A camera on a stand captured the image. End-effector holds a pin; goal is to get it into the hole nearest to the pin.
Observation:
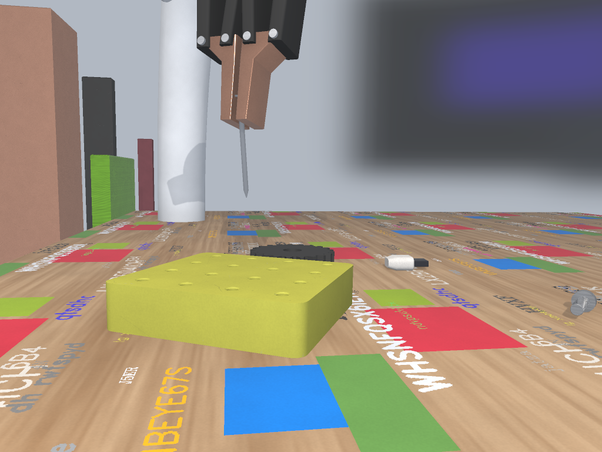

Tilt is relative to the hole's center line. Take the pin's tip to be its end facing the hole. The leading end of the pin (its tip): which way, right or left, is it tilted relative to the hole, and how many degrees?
Right, 4°
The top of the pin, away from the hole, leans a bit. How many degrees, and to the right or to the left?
4° to the left
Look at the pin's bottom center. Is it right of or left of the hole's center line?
left
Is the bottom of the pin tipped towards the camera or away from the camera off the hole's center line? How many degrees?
away, 10°
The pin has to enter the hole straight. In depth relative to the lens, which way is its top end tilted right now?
Toward the lens
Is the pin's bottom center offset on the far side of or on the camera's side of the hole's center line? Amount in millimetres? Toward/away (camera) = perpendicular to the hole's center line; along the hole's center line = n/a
Can't tell exactly from this view: somewhere between 4.0 mm to the camera's side and 10.0 mm to the far side. A closer look or another angle would help.
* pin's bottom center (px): (246, 197)
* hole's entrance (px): (251, 258)
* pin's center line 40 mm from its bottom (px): (241, 126)
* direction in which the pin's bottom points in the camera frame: [0.03, 0.96, 0.28]
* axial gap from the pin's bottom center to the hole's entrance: 35.2 mm
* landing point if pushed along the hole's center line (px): (246, 257)
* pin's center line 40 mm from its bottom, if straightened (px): (246, 127)
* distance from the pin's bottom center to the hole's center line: 4.3 mm
